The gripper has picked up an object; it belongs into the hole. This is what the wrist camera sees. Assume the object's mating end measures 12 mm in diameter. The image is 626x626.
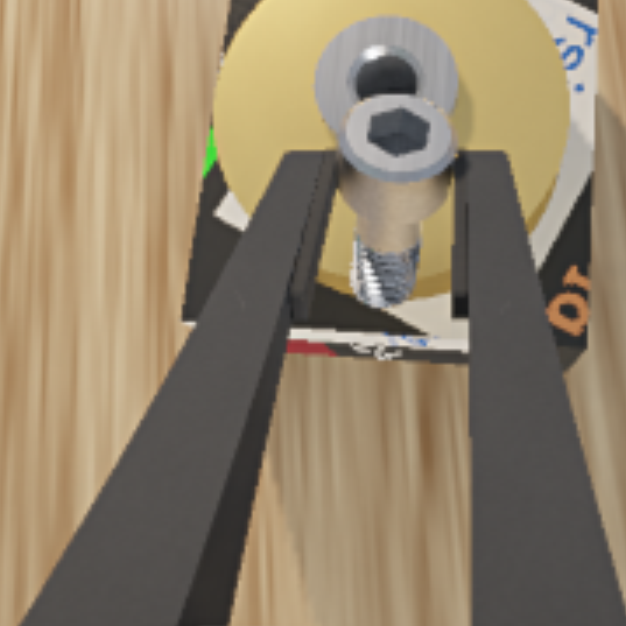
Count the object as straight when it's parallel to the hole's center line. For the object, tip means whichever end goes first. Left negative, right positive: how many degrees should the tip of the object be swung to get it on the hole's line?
14°
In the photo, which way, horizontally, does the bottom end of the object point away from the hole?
Left
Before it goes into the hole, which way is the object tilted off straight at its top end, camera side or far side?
Far side
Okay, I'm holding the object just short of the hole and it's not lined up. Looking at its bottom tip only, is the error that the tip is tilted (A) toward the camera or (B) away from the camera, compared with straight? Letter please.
A
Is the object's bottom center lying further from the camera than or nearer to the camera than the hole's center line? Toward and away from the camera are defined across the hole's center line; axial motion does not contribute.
nearer
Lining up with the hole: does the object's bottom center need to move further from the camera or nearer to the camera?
further
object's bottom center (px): (383, 283)
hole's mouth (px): (385, 81)
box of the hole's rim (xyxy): [354, 51, 417, 110]
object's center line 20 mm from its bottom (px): (390, 218)
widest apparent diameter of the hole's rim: 64 px
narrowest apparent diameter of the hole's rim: 59 px
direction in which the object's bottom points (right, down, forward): [-0.12, 0.65, 0.75]
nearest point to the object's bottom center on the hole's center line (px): (381, 62)
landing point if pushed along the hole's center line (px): (387, 292)
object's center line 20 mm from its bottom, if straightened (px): (372, 261)
